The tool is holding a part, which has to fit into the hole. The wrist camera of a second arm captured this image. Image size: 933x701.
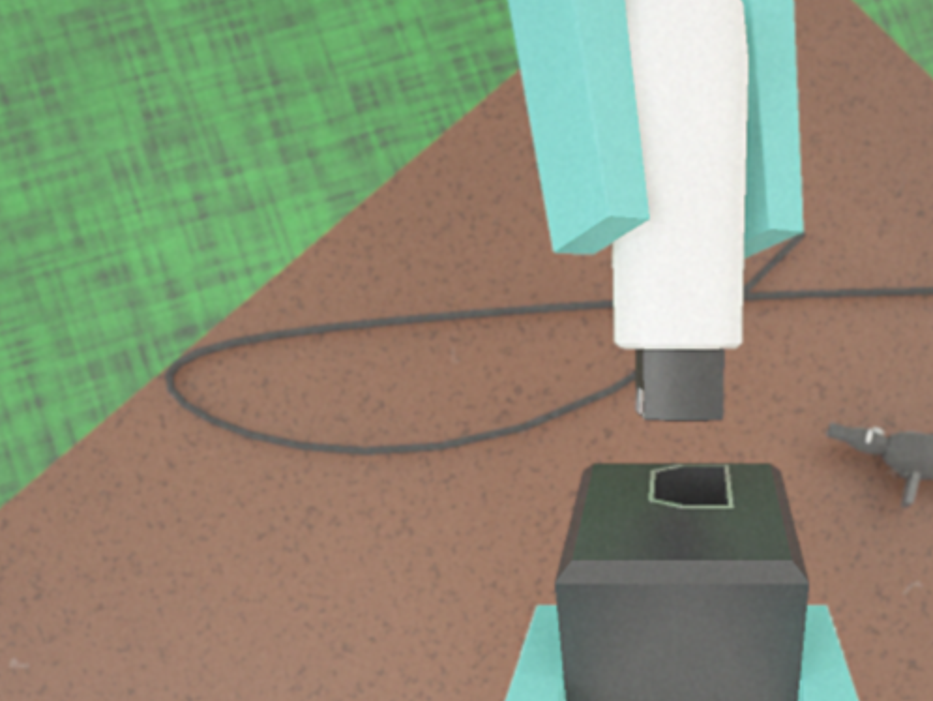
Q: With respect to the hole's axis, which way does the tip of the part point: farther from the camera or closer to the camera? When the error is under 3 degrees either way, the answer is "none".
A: Closer
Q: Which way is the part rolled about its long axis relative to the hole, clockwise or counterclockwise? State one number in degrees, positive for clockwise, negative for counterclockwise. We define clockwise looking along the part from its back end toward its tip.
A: -9
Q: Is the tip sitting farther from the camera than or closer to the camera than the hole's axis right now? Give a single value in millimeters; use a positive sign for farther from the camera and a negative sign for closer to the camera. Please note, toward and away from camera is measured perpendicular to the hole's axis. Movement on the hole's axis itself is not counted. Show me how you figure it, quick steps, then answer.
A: Tip at (676, 416), hole at (690, 485)
Gap along the axis ≈ 10.3 mm
Pushed straight in, it lands at (677, 482)
Its miss has a component of 2.8 px farther from the camera
Scale that way ≈ 2.55 px/mm
Offset = 2.8 / 2.55 = 1.1 mm
=> 1.1
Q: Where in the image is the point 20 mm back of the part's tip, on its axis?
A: (676, 267)
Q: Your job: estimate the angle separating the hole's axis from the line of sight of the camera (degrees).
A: 67
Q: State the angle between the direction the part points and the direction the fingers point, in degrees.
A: 12
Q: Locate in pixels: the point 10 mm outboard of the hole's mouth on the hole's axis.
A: (690, 420)
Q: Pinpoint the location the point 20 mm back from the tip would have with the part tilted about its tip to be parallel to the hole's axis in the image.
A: (676, 269)
